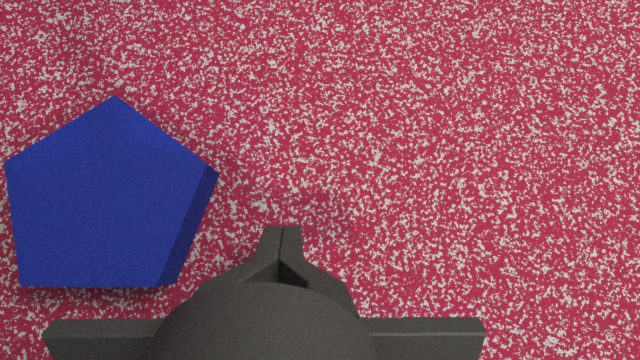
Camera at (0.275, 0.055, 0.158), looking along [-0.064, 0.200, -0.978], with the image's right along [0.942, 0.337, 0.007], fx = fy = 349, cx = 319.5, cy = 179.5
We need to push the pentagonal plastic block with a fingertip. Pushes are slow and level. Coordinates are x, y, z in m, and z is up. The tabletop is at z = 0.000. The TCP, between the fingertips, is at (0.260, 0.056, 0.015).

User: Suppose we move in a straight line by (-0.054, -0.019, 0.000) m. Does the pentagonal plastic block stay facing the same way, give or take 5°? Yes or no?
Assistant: No
